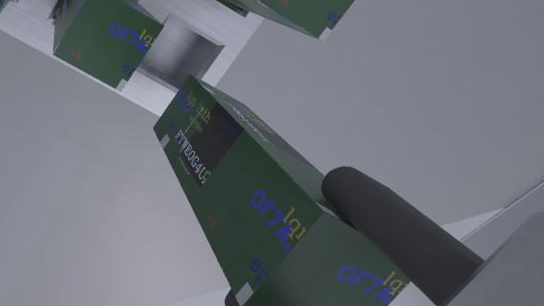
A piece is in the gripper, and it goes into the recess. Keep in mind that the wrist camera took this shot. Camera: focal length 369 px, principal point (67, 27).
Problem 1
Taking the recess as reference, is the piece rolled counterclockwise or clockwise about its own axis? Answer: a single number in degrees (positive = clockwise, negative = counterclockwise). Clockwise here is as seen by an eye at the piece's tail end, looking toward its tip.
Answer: 0
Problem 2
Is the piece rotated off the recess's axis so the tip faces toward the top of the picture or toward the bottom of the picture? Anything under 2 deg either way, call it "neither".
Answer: neither
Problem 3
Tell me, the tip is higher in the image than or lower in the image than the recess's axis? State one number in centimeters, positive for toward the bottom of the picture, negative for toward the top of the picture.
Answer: 1.17
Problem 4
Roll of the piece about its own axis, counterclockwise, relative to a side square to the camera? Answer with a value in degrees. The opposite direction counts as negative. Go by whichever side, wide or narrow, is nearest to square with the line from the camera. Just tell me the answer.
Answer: 21
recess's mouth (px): (178, 57)
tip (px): (198, 116)
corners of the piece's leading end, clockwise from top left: (190, 73), (245, 104), (206, 157), (152, 127)
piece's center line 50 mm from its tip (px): (270, 208)
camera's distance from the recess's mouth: 18.4 cm
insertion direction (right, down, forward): [-0.02, -0.25, 0.97]
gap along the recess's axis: 3.67 cm
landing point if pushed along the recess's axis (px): (171, 80)
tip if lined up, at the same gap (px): (208, 88)
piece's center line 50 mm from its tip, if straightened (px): (269, 210)
